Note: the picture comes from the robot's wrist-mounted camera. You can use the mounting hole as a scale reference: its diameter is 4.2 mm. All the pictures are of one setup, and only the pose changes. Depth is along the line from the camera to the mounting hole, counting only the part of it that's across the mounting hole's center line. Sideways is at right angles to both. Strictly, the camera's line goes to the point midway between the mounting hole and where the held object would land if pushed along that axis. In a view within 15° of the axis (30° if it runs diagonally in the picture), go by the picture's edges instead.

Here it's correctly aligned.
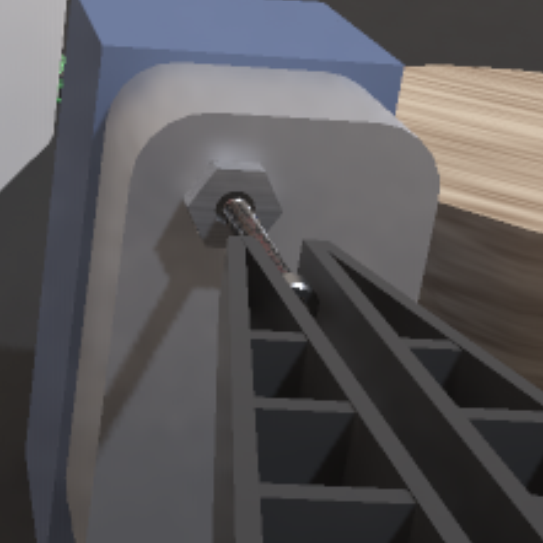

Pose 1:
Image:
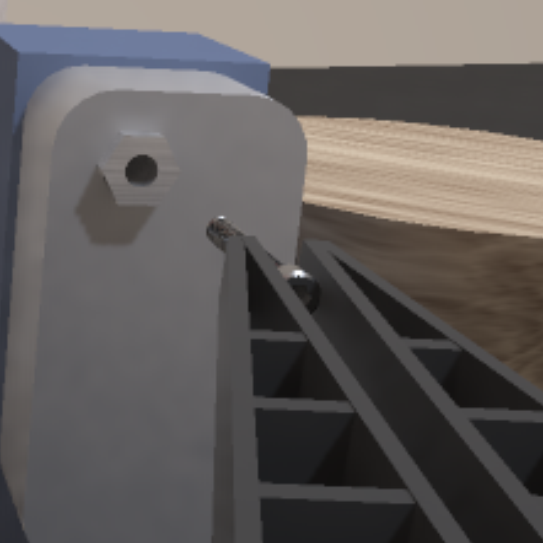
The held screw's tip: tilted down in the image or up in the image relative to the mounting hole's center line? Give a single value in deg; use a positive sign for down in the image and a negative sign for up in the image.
+1
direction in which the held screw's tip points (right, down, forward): [-0.11, -0.20, 0.97]

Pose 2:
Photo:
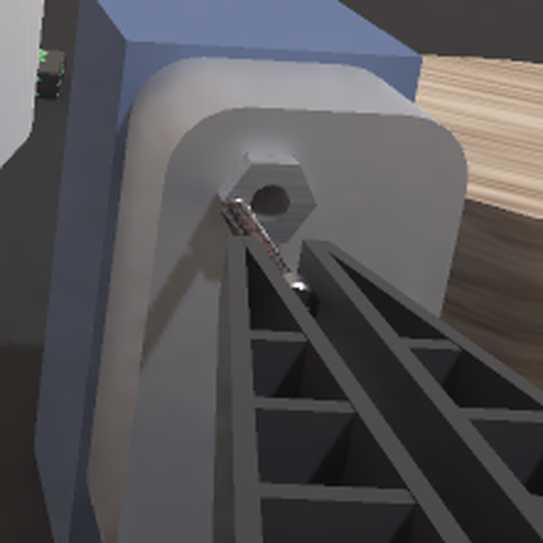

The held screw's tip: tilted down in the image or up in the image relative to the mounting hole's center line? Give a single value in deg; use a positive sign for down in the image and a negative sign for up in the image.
0
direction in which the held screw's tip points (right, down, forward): [-0.04, -0.33, 0.94]

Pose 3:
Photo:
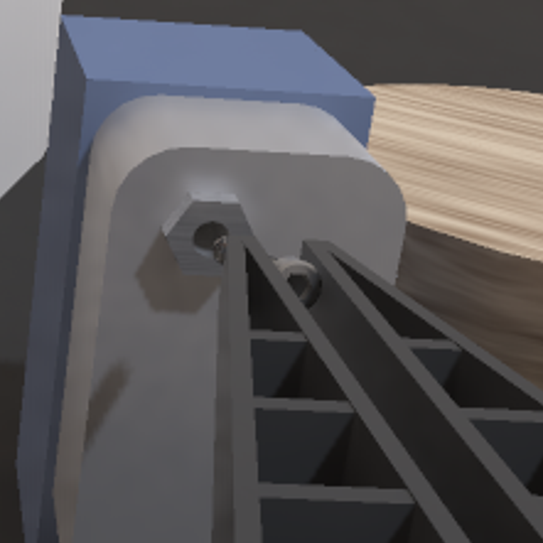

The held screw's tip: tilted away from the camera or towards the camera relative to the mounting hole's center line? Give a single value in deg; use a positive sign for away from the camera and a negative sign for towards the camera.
+12
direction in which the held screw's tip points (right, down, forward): [-0.09, -0.07, 0.99]

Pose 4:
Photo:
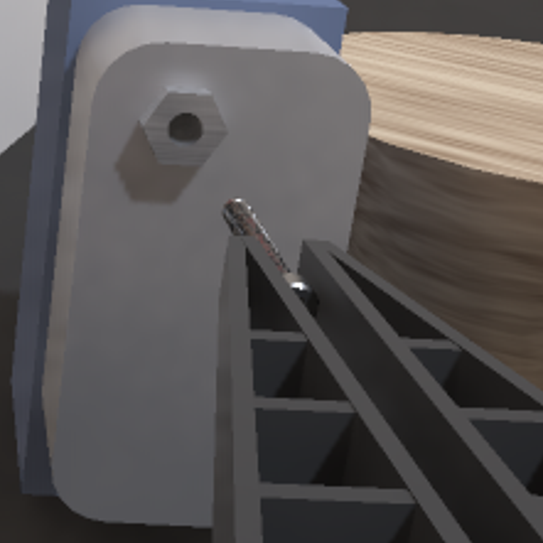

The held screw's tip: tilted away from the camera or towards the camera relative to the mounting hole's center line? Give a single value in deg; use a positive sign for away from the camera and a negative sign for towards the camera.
0
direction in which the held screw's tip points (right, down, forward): [-0.04, -0.33, 0.94]

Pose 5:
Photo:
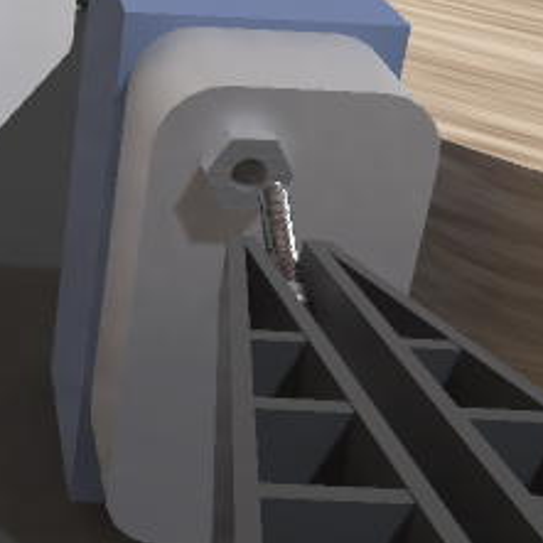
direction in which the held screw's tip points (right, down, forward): [0.14, -0.44, 0.89]

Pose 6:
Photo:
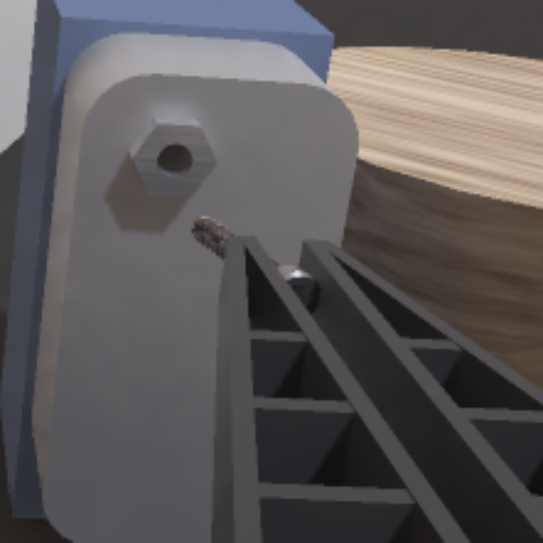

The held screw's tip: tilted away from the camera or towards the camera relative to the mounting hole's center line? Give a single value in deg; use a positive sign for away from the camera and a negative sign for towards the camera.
+2
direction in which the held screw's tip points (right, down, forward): [-0.19, -0.21, 0.96]

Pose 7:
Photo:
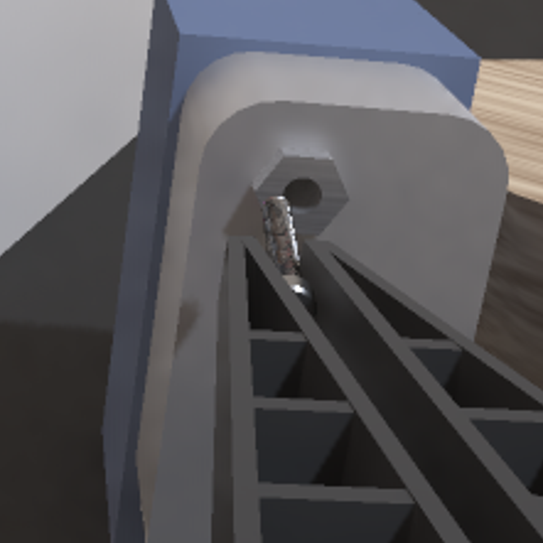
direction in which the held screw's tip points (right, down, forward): [0.15, -0.35, 0.92]
